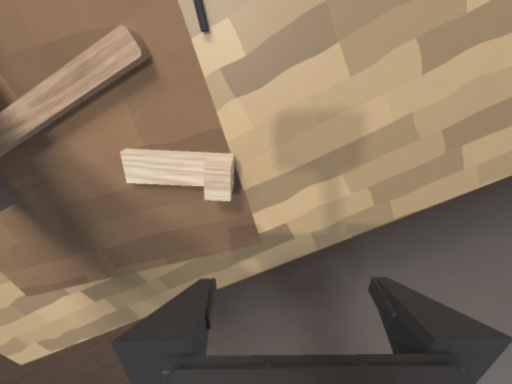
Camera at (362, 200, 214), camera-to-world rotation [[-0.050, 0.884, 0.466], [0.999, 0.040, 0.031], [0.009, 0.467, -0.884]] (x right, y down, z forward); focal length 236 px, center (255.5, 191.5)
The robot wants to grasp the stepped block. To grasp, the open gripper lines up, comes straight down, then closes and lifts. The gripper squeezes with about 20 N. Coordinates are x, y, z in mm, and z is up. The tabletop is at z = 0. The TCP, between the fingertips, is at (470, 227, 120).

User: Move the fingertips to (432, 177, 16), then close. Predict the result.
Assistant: It's held firmly, and lifts cleanly.

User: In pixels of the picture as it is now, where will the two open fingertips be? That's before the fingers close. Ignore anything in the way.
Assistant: (174, 155) and (273, 155)

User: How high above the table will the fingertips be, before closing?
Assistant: 16 mm
